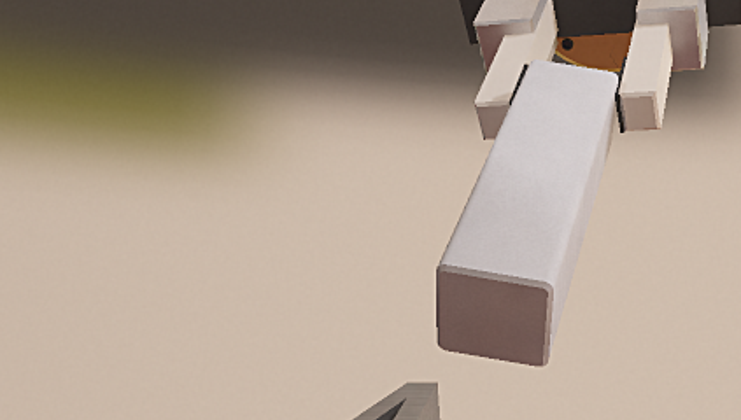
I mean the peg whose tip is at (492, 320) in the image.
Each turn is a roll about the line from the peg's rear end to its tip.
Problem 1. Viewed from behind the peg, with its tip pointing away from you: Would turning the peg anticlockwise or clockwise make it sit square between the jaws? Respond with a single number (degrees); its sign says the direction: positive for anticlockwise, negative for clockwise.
-14
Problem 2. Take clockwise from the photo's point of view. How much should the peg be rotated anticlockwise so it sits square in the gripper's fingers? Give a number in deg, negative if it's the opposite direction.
14
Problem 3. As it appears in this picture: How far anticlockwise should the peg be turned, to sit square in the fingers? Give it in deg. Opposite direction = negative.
14
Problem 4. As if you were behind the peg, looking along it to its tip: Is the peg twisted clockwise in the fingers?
No
